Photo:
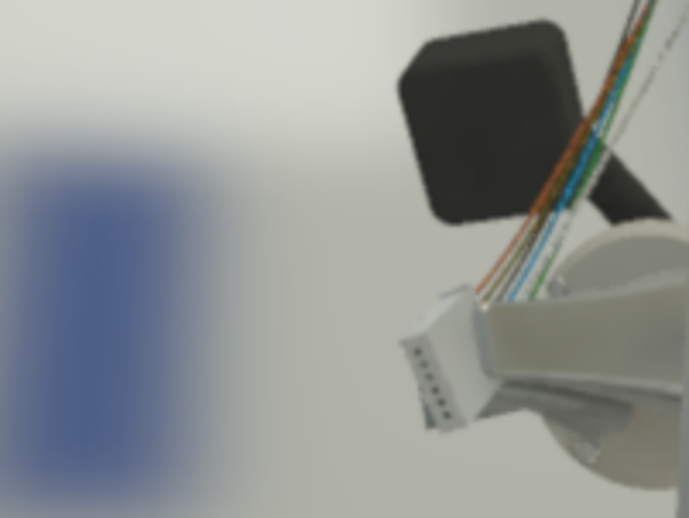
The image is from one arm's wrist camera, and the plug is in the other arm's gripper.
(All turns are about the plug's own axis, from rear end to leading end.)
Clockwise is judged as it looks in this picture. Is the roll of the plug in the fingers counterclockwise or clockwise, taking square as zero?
Counterclockwise
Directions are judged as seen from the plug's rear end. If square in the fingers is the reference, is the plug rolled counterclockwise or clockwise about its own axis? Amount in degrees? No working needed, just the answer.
Clockwise, 6 degrees
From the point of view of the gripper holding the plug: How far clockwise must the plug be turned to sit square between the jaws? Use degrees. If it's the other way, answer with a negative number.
-6
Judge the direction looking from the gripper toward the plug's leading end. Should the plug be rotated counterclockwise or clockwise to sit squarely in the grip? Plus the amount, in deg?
Counterclockwise, 6 degrees
